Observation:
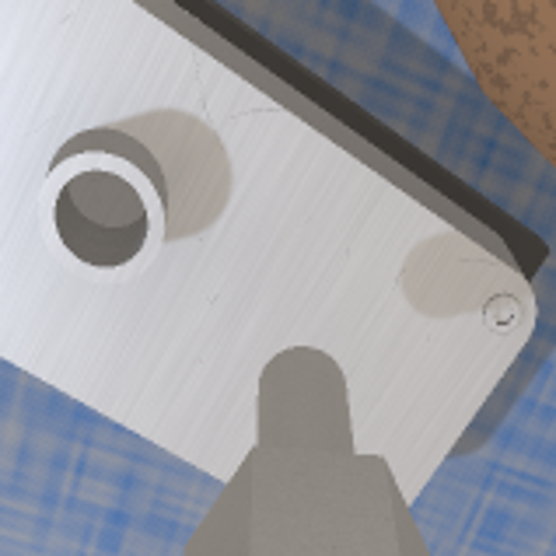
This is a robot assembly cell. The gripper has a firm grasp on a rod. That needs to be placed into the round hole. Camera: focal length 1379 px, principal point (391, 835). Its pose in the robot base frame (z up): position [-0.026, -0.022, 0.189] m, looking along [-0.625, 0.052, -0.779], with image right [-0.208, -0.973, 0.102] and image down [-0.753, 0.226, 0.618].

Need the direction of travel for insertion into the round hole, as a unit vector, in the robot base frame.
[0.00, 0.00, -1.00]
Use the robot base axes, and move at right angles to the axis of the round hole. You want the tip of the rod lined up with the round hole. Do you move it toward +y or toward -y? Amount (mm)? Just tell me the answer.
19 mm +y
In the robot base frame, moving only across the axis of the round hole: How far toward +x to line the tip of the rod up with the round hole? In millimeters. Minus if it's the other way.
21
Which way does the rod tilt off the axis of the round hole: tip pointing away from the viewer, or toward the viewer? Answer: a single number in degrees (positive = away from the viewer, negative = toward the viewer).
0
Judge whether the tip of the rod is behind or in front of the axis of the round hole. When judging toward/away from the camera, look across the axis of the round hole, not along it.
behind
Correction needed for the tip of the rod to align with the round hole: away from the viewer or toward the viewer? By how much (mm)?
14 mm toward
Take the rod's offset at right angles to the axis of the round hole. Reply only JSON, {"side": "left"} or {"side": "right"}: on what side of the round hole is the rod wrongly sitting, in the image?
{"side": "right"}
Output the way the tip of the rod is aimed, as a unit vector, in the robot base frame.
[-0.02, -0.03, -1.00]
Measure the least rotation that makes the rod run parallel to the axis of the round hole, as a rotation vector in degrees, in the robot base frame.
[2, -1, 0]
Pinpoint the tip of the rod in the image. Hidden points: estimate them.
(302, 386)
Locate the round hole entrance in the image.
(101, 219)
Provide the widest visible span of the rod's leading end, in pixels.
64
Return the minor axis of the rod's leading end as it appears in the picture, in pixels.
62
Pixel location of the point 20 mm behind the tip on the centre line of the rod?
(305, 450)
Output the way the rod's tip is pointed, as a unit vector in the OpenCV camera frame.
[-0.07, -0.61, 0.79]
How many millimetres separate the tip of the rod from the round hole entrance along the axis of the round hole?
15 mm
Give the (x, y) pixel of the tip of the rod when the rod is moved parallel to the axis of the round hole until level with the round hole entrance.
(296, 343)
